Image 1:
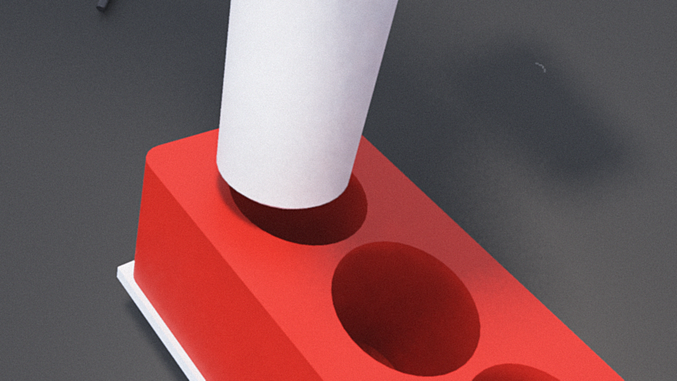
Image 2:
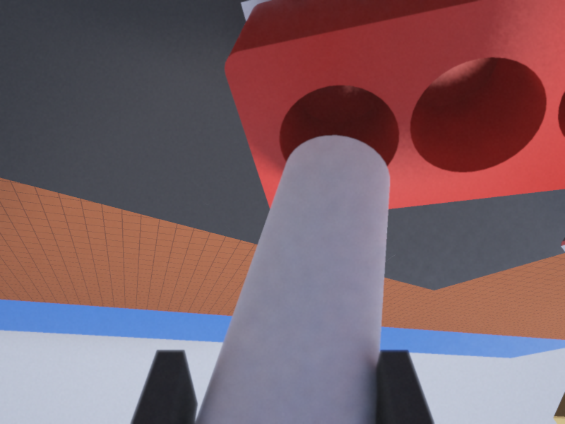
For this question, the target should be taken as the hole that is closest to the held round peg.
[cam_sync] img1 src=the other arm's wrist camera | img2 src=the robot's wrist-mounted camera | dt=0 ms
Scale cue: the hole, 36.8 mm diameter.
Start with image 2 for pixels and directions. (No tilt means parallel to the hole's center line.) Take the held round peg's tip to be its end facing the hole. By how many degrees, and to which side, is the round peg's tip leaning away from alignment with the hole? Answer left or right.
7.1 degrees, right
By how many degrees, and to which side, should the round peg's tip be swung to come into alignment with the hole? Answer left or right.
7.1 degrees, left
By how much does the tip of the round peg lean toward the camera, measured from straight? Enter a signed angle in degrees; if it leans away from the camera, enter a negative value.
2.2°
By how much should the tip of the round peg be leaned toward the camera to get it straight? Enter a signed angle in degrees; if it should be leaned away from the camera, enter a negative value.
-2.2°
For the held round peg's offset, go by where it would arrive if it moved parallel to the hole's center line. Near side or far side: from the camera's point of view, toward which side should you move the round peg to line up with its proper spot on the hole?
Near side
